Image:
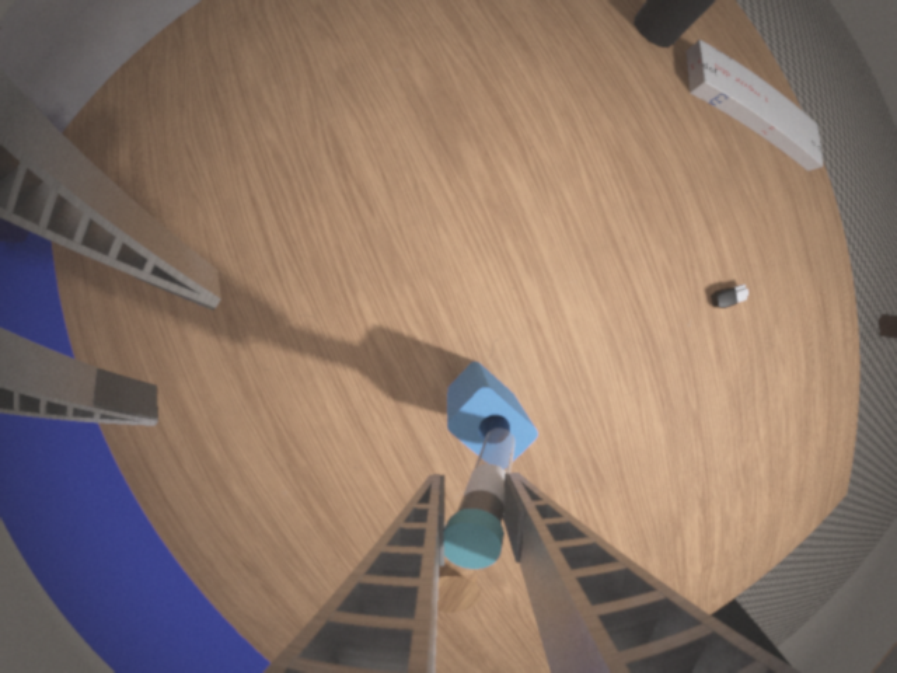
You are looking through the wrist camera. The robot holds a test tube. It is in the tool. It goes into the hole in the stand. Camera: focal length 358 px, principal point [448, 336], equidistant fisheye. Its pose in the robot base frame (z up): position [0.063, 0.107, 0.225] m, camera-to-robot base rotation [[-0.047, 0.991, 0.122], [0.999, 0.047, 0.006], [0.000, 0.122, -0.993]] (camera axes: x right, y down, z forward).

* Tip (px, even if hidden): [500, 441]
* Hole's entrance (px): [494, 429]
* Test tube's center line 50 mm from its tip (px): [484, 497]
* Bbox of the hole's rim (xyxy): [478, 414, 510, 444]
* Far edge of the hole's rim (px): [499, 443]
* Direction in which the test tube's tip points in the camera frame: [0.23, -0.11, 0.97]
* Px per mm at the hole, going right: 2.1
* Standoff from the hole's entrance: 8 mm
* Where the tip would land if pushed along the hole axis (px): [497, 435]
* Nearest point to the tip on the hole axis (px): [496, 435]
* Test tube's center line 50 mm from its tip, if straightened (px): [519, 499]

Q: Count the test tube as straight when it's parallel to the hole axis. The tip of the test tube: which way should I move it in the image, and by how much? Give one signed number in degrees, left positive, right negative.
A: 13°

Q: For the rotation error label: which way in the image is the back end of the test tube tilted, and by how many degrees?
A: Left, 13°

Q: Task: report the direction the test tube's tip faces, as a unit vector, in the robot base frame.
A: [0.00, 0.23, -0.97]

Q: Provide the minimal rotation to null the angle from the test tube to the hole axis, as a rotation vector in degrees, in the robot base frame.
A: [-14, 0, 0]

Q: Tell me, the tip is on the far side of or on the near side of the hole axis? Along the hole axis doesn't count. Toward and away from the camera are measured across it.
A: Far side

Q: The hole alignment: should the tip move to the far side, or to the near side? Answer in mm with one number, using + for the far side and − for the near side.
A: -4

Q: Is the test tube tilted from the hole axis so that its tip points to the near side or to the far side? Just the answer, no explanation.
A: Far side

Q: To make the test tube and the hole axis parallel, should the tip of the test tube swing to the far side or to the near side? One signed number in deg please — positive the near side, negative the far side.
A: 5

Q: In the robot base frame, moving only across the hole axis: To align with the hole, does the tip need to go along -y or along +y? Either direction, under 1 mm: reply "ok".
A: -y
